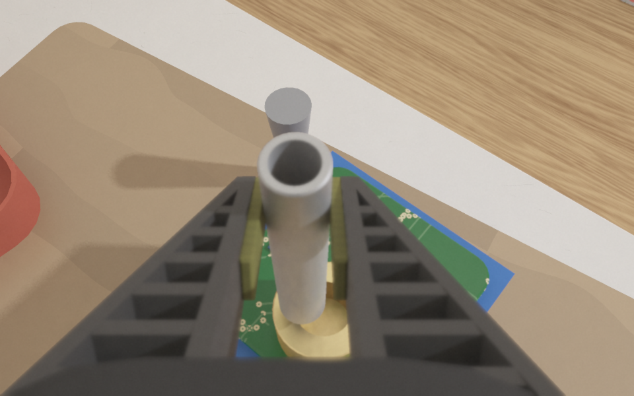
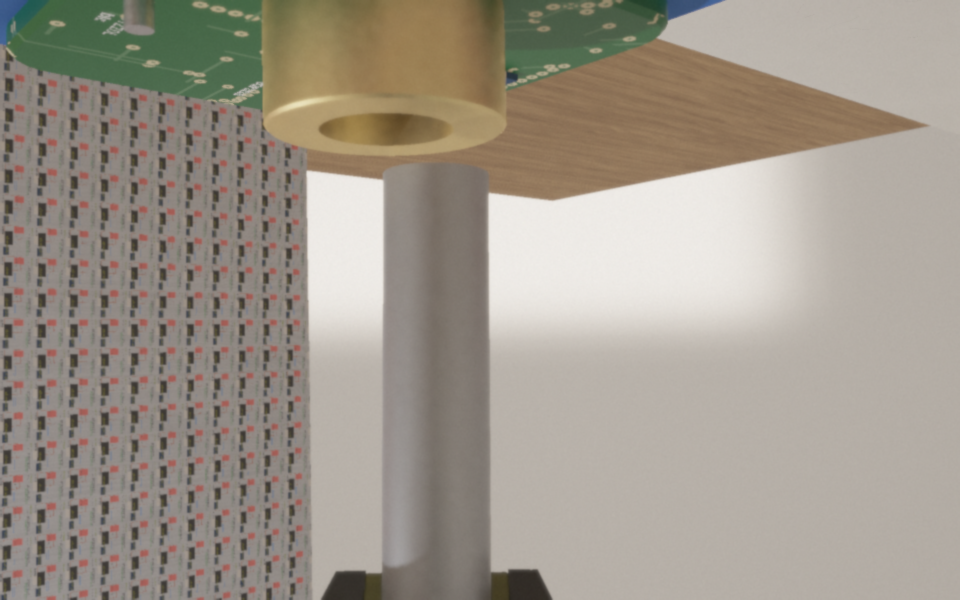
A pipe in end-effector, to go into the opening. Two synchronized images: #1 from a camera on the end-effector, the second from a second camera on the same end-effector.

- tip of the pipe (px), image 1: (302, 301)
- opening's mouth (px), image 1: (323, 308)
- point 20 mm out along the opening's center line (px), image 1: (323, 283)
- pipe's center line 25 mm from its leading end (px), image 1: (300, 270)
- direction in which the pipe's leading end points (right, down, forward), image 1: [0.00, 0.47, 0.88]
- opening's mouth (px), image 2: (386, 130)
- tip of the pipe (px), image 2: (436, 174)
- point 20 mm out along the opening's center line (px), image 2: (389, 286)
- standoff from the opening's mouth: 6 mm
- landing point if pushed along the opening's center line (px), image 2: (435, 129)
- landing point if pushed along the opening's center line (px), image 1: (302, 308)

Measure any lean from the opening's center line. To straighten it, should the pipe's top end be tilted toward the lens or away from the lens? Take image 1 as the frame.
Away from the lens, 2 degrees.

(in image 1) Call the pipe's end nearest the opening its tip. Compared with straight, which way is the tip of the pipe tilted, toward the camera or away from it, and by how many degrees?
Away from the camera, 2°

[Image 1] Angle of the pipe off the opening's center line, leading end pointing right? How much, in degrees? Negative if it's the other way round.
-1

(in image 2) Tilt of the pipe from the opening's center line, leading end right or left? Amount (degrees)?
right, 1°

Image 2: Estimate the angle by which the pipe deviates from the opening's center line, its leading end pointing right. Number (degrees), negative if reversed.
1
